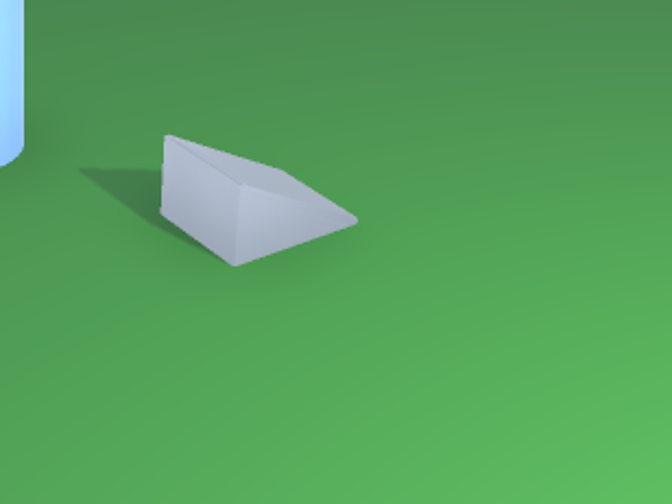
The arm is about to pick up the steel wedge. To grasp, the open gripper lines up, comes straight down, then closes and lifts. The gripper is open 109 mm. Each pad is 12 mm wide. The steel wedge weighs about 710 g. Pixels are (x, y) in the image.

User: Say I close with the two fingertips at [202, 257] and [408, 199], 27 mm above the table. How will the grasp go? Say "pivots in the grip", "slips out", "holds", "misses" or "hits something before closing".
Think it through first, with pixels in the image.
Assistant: Way in: clear.
Between the pads: nothing. They close 18 mm to the side of it.
Answer: misses
